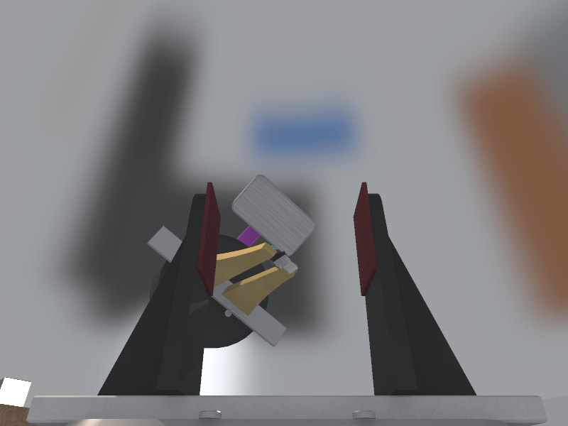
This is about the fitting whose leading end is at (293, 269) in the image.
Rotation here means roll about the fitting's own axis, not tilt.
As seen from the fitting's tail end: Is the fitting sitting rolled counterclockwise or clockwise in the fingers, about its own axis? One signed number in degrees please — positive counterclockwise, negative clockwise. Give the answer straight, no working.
16.7
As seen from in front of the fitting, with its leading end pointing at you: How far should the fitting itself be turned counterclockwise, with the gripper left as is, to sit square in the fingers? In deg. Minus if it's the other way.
16.7
